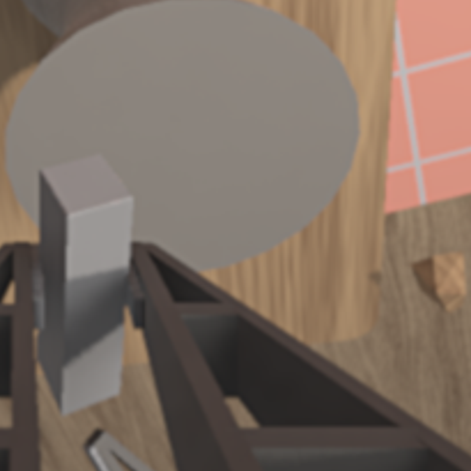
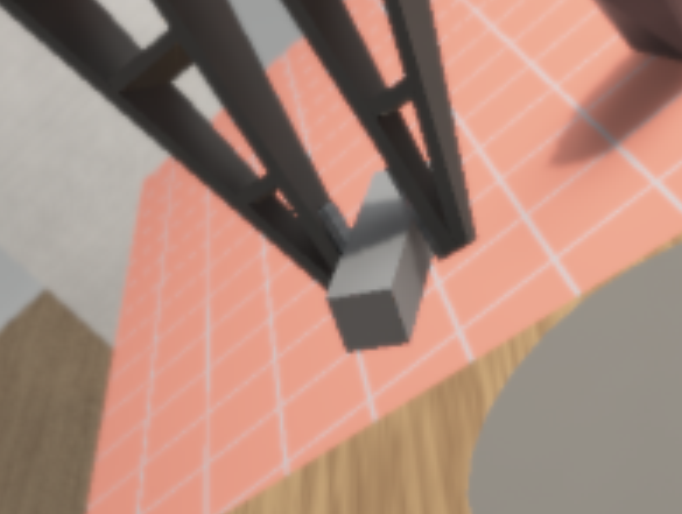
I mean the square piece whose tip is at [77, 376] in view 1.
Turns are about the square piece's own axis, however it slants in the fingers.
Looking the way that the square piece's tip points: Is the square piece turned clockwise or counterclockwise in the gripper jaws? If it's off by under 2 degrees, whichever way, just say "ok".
counterclockwise

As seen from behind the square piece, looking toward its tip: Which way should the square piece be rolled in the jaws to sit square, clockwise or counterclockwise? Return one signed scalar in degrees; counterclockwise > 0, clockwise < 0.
-21

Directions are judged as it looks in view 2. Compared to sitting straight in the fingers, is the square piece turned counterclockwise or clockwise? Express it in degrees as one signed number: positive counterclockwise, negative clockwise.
-21
